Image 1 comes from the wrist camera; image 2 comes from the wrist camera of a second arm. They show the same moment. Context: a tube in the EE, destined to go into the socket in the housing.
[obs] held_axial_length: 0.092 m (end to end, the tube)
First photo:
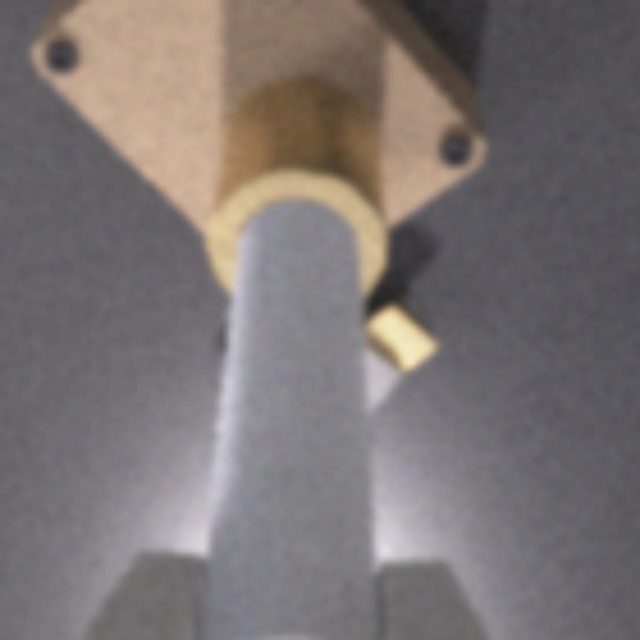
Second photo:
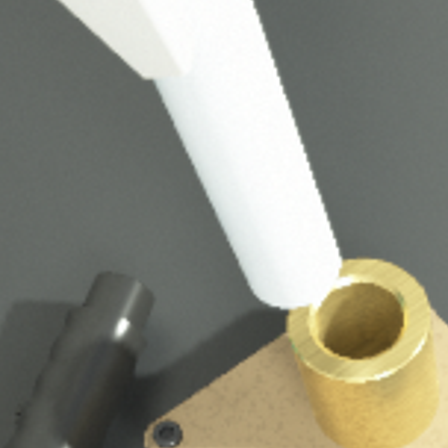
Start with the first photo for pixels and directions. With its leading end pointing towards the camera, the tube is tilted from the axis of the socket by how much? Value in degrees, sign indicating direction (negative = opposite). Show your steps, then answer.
Leading end at (298,252)
50 mm back along its center line: (294,452)
If it were straight, that would be at (290,475)
The difference has a component of 21.9 px towards the camera
At about 6.06 px/mm, that's 21.9 / 6.06 = 3.6 mm
Its back end leans asin(3.6 / 50) = 4° that way, so its leading end points away from the camera
Final answer: -4
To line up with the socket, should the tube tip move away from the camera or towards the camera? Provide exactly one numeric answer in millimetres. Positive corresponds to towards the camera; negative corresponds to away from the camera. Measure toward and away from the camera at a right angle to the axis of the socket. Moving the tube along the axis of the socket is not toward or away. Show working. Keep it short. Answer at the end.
The first photo: leading end at (298,252), socket at (297,249)
The second photo: leading end at (293,267), socket at (358,317)
Let g be the gap along the axis, d the offset away from the first photo's camera, and s the offset to the right in the first photo
s ≈ 0.2 mm
In the first photo it looks 0.5 mm out along the axis: 0.55 g + 0.84 d = 0.5
In the second photo it looks 12.0 mm out along the axis: 0.53 g - 0.24 d + 0.82 s = 12.0
Solving: g = 17.4 mm, d = -10.8 mm
Final answer: -10.8
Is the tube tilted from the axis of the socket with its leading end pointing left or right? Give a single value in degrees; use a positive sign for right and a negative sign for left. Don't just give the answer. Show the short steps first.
Leading end at (298,252)
50 mm back along its center line: (294,452)
If it were straight, that would be at (290,475)
The difference has a component of 2.8 px right
At about 8.26 px/mm, that's 2.8 / 8.26 = 0.3 mm
Its back end leans asin(0.3 / 50) = 0° that way
Final answer: 0
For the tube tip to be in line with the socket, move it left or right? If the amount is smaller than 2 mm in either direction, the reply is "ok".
ok
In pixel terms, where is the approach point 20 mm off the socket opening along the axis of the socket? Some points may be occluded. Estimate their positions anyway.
(294,319)
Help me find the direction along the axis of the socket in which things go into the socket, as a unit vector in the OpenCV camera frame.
[0.01, -0.42, 0.91]
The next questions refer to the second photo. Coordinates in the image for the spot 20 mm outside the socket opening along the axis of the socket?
(347,264)
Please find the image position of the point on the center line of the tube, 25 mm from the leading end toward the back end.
(262,189)
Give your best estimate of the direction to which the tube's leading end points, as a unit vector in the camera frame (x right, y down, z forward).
[0.09, 0.44, 0.89]
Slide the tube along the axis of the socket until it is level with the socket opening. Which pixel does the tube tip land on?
(307,314)
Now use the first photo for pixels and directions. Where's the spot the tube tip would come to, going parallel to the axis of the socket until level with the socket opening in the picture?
(301,193)
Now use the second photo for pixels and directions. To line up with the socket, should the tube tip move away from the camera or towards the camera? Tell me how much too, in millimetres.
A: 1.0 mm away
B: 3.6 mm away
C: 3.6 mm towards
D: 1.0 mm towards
C
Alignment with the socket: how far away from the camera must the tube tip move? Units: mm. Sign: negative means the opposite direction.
-3.6
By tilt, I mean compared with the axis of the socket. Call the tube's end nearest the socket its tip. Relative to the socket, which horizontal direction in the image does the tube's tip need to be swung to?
Left
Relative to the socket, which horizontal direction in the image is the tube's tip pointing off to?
Right
